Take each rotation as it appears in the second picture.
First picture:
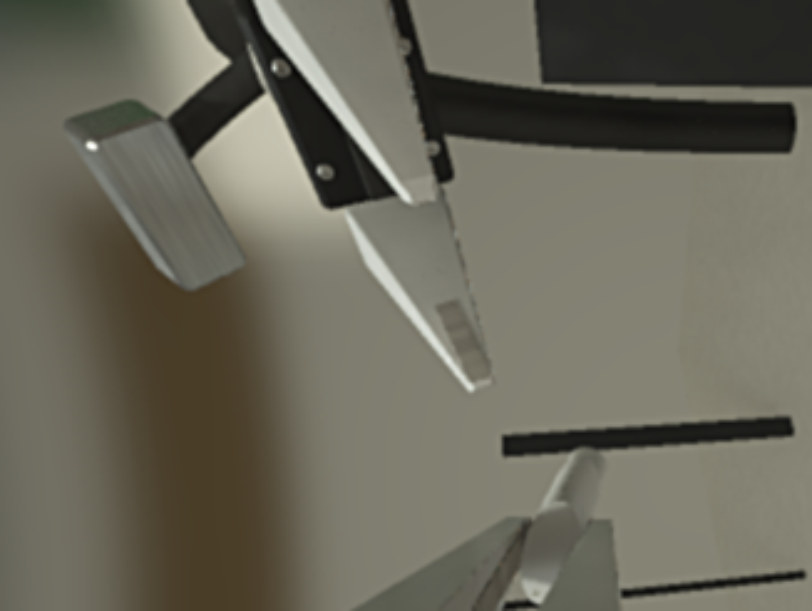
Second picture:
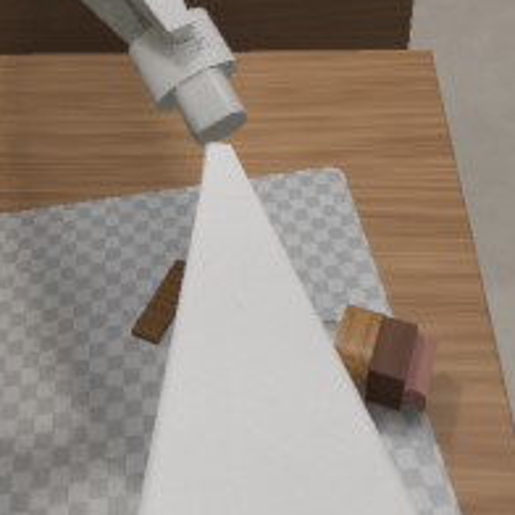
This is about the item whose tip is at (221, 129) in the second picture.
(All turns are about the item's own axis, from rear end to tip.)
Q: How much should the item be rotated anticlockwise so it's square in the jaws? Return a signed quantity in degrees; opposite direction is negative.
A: -18

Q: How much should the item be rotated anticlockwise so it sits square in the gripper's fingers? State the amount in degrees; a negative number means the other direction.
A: -18

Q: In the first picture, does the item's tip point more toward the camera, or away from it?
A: Away
